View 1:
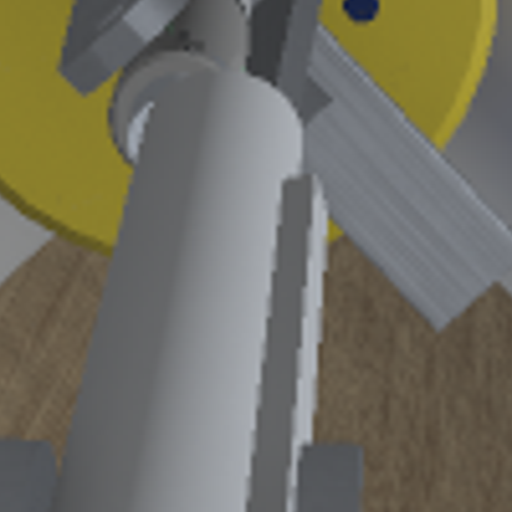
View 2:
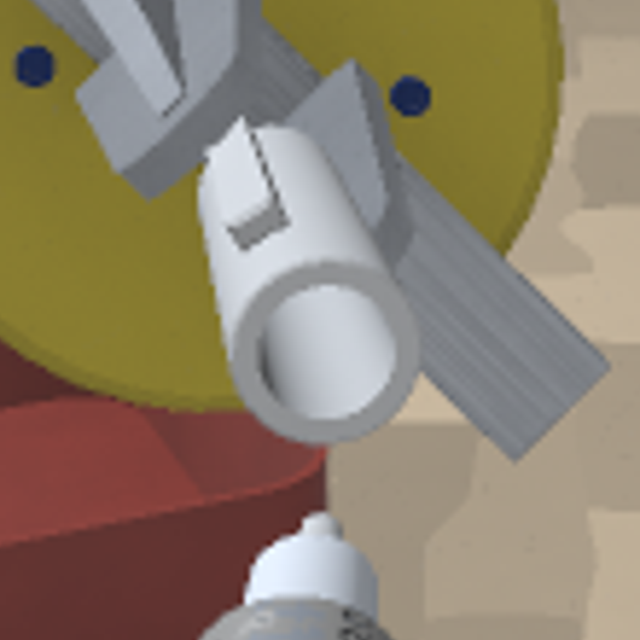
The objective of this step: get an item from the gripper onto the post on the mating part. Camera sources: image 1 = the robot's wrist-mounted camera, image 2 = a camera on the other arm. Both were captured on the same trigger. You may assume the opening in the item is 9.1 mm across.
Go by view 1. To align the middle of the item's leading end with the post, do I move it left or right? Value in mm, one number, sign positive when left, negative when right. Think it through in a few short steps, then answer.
Leading end at x=223, y=137, post at x=168, y=155
Gap along the axis ≈ 10.9 mm
Pushed straight on, it lands at x=225, y=108
Its miss has a component of 58.3 px right
Scale that way ≈ 11.67 px/mm
Offset = 58.3 / 11.67 = 5.0 mm
Answer: 5.0

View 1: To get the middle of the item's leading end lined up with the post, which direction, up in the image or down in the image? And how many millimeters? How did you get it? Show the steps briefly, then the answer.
Leading end at x=223, y=137, post at x=168, y=155
Gap along the axis ≈ 10.9 mm
Pushed straight on, it lands at x=225, y=108
Its miss has a component of 46.2 px up in the image
Scale that way ≈ 11.36 px/mm
Offset = 46.2 / 11.36 = 4.1 mm
Answer: Down, 4.1 mm

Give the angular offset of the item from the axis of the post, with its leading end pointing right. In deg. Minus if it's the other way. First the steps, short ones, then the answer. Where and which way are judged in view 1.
Leading end at x=223, y=137
30 mm back along its center line: x=183, y=371
If it were straight, that would be at x=213, y=242
The difference has a component of 33.3 px left
At about 15.29 px/mm, that's 33.3 / 15.29 = 2.2 mm
Its tail end leans asin(2.2 / 30) = 4° that way, so its leading end points right
Answer: 4

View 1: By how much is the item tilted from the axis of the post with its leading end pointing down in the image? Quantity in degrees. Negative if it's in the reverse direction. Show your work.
Leading end at x=223, y=137
30 mm back along its center line: x=183, y=371
If it were straight, that would be at x=213, y=242
The difference has a component of 136.3 px down in the image
At about 14.7 px/mm, that's 136.3 / 14.7 = 9.3 mm
Its tail end leans asin(9.3 / 30) = 18° that way, so its leading end points up in the image
Answer: -18
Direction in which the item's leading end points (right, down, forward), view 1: [0.00, -0.43, 0.90]
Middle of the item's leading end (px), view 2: x=327, y=353
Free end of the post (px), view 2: x=322, y=530
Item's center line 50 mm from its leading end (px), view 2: x=273, y=204
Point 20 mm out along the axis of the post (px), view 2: x=345, y=365
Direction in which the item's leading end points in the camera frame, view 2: [0.18, 0.18, -0.97]
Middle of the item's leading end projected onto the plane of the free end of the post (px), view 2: x=312, y=443
